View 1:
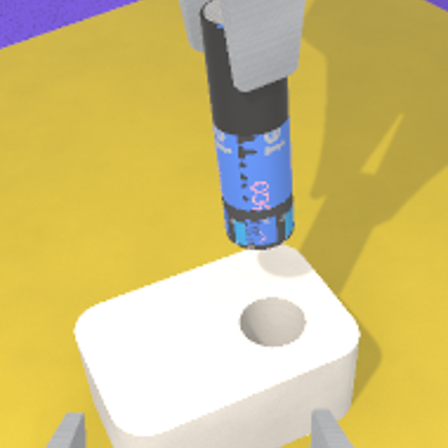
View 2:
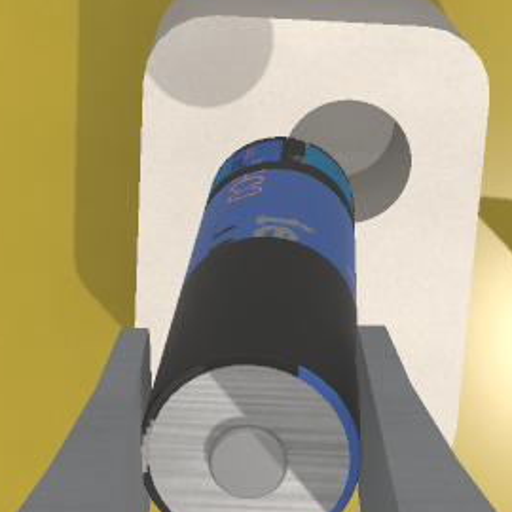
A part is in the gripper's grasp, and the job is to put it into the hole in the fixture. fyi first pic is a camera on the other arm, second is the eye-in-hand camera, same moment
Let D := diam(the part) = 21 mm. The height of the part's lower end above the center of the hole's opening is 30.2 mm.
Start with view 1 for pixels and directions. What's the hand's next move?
Tilt the part's back end 3° right and 3° towards the camera, pivoting on its tip. Move the part 3.7 mm right and 11.4 mm towards the camera. Then push it straight in.
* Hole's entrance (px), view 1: (272, 321)
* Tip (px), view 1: (260, 228)
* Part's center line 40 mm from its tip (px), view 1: (250, 114)
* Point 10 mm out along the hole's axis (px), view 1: (272, 300)
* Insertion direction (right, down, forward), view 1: [0.06, 0.70, 0.72]
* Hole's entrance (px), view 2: (346, 162)
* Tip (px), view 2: (281, 205)
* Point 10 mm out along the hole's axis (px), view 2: (351, 180)
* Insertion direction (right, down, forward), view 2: [-0.02, -0.25, 0.97]
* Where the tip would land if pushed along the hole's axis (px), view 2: (276, 147)
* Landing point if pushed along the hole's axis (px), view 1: (261, 295)
